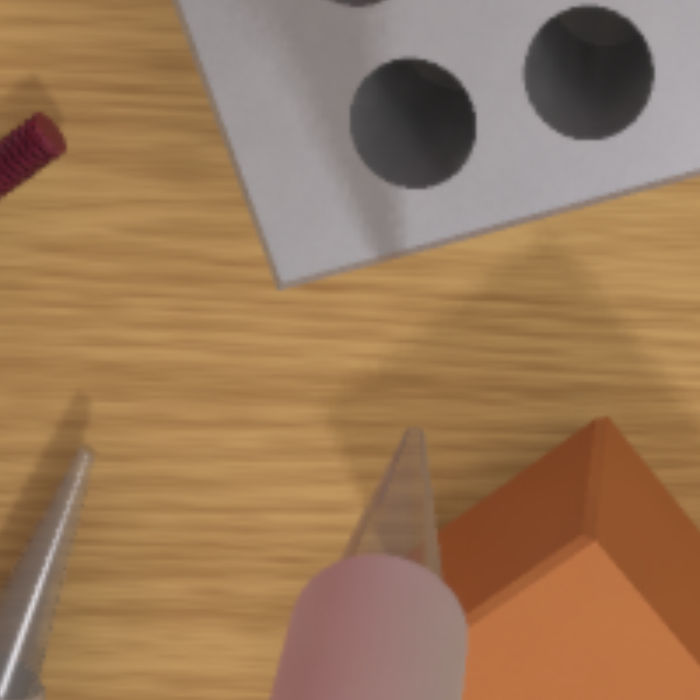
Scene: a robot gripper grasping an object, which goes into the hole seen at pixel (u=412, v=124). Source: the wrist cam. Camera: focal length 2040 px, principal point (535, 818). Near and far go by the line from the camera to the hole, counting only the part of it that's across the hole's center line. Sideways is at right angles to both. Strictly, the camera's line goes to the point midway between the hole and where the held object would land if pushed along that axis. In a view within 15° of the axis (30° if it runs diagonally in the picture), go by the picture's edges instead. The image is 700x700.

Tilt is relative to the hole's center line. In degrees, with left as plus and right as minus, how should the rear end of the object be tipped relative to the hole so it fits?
+3°

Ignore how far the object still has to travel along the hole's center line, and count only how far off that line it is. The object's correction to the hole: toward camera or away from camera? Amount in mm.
Toward camera, 23.3 mm.

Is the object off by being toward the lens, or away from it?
Away from the lens, 23.3 mm.

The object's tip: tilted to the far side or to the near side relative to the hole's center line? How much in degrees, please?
1 deg to the far side

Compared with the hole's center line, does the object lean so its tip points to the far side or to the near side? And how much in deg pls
1 deg to the far side
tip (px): (414, 437)
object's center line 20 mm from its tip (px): (398, 525)
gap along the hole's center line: 15.9 mm
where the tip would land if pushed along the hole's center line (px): (432, 377)
